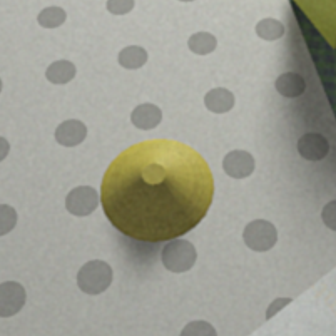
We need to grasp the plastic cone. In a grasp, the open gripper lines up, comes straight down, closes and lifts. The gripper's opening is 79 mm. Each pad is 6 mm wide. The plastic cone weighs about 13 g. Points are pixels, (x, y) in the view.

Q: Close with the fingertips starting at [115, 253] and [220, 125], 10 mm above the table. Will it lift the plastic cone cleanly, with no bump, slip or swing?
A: No.
